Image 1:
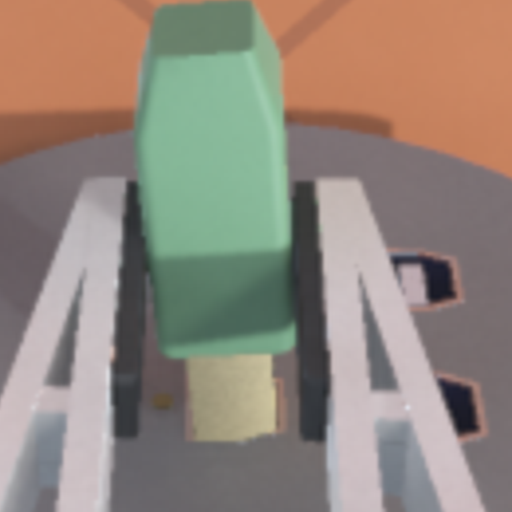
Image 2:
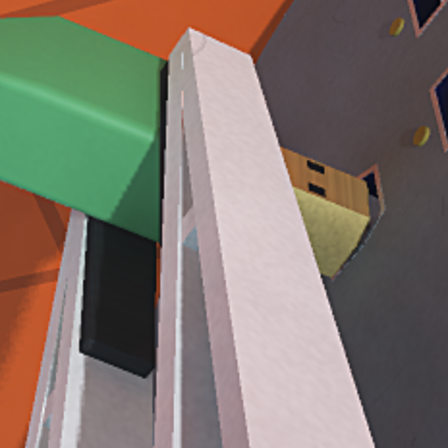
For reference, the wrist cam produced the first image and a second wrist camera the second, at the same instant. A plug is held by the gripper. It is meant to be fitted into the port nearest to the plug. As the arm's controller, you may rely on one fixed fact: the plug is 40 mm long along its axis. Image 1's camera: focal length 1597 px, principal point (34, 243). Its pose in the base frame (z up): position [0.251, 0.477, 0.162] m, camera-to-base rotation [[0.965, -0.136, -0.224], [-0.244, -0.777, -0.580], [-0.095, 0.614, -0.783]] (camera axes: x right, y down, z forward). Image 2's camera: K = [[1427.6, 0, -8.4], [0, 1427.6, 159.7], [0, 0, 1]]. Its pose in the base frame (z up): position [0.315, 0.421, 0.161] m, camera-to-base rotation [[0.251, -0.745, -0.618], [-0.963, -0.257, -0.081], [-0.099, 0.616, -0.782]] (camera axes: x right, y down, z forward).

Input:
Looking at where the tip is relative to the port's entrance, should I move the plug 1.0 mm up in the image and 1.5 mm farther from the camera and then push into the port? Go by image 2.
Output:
No. Tilt the plug's tail end 5° closer to the camera, pivoting on its tip. Then make that move, and push it straight in.
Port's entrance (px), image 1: (235, 404)
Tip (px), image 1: (235, 413)
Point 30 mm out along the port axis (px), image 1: (239, 139)
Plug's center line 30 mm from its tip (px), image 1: (212, 135)
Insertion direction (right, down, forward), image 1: [0.07, 0.79, 0.61]
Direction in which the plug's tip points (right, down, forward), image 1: [0.13, 0.82, 0.56]
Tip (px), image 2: (350, 226)
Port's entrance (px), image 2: (354, 217)
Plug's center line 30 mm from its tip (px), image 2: (67, 112)
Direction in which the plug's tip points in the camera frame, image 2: [0.92, 0.37, 0.10]
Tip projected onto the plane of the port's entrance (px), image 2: (356, 228)
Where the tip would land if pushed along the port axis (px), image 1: (235, 417)
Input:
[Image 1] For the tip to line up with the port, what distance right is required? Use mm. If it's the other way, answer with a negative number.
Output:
-0.1
